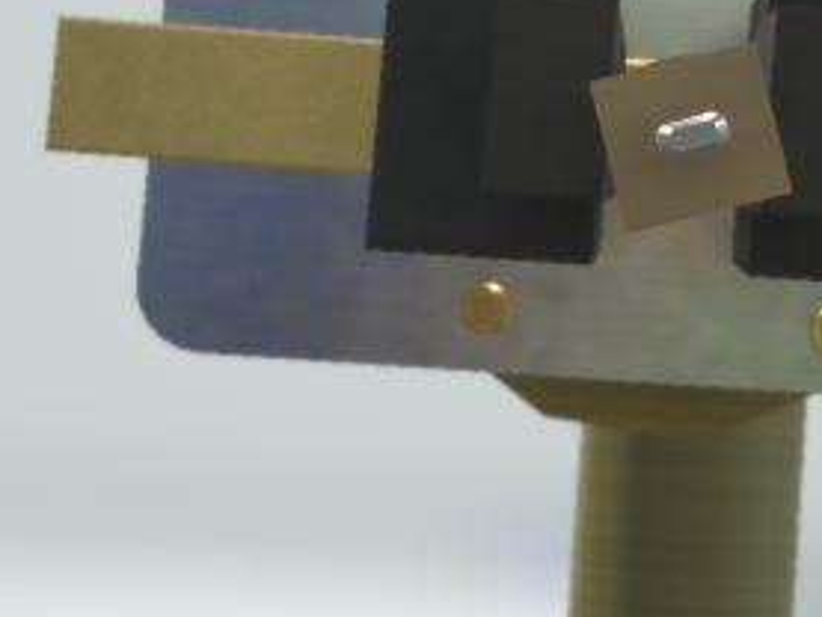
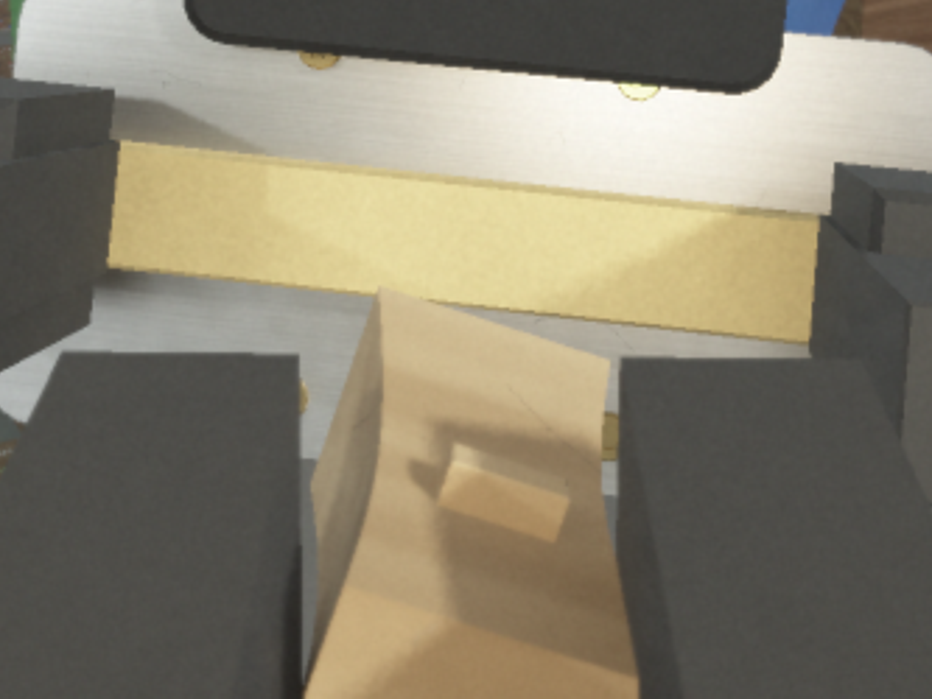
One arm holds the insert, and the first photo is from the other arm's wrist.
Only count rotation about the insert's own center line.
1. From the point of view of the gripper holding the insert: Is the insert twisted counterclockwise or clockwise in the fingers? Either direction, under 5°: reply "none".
clockwise
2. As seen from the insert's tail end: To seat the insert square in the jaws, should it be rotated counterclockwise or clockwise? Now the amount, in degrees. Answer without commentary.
counterclockwise, 18°
